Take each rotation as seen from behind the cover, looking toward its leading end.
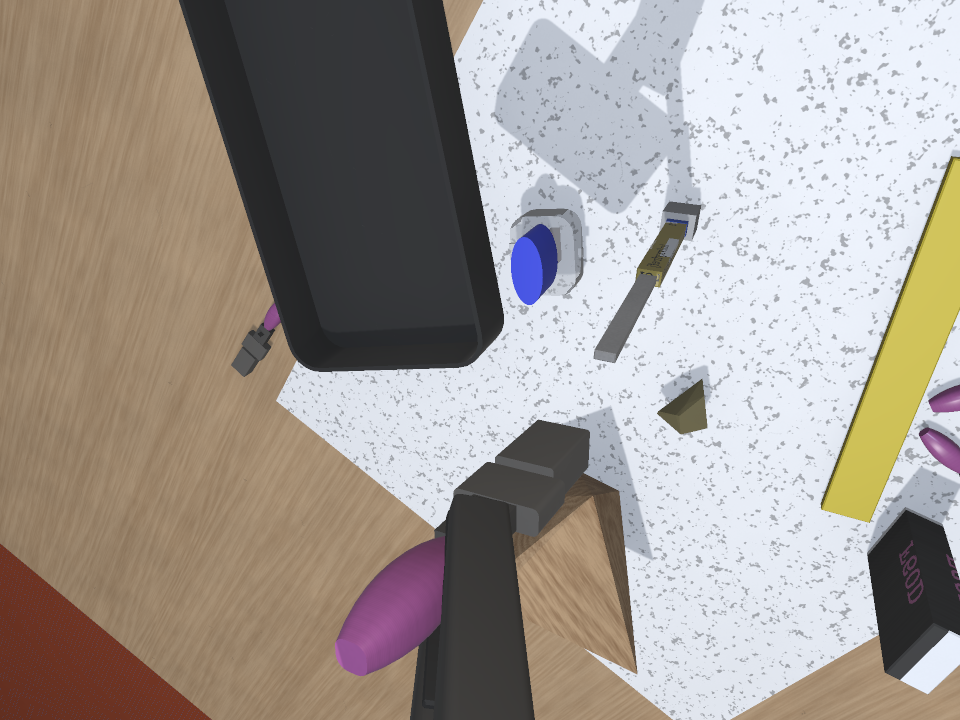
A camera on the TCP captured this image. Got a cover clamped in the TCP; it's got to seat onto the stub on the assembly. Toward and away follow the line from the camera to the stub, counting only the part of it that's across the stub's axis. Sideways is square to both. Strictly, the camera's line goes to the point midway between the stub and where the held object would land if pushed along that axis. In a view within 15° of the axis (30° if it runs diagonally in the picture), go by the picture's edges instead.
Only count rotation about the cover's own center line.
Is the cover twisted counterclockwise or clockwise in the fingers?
Counterclockwise
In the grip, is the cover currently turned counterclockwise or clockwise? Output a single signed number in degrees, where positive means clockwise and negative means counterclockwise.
-20.6
